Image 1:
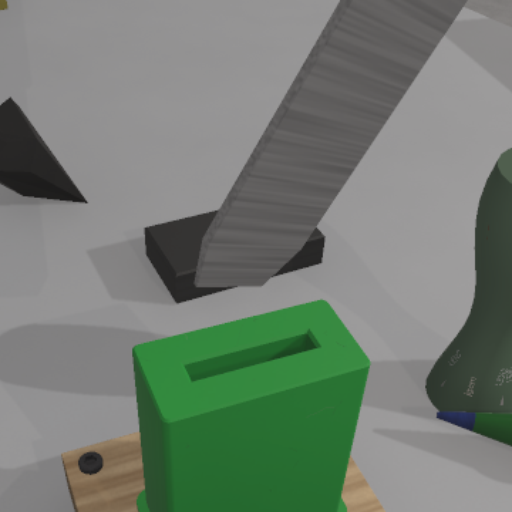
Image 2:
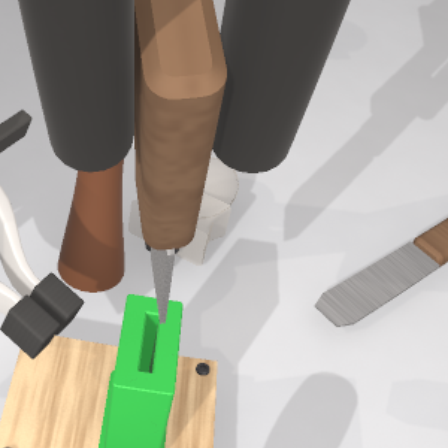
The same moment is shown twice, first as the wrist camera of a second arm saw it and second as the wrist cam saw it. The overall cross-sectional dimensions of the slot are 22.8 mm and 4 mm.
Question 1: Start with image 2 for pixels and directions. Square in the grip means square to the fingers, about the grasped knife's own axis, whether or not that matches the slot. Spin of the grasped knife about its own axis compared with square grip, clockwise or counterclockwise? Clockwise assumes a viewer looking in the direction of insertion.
Counterclockwise
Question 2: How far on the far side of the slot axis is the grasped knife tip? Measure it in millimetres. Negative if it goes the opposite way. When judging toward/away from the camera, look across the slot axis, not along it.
+4.4
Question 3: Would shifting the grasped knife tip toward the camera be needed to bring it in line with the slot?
Yes
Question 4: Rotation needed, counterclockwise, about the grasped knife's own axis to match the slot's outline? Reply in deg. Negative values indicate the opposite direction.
-15
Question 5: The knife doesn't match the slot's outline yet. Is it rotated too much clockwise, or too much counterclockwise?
It's rotated too much counterclockwise.
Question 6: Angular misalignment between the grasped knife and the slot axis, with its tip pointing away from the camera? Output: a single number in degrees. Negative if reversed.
+28
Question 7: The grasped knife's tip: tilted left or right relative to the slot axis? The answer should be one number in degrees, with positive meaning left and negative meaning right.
-1
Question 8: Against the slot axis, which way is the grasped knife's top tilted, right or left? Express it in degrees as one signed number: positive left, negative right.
+1
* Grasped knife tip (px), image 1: (229, 285)
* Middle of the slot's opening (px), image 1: (251, 354)
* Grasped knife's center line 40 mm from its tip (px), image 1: (380, 44)
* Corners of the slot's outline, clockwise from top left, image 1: (183, 362), (307, 330), (317, 345), (191, 379)
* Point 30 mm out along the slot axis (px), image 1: (261, 204)
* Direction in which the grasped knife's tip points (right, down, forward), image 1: [-0.49, 0.72, 0.50]
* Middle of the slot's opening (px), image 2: (149, 341)
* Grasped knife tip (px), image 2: (157, 295)
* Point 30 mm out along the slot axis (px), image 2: (161, 275)
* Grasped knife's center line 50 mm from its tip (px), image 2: (161, 243)
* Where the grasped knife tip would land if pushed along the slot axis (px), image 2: (151, 330)
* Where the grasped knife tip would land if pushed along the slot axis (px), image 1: (227, 360)
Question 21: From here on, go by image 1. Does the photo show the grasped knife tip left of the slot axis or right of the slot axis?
Left
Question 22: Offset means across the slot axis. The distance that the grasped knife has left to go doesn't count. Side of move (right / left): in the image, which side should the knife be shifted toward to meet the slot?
Right
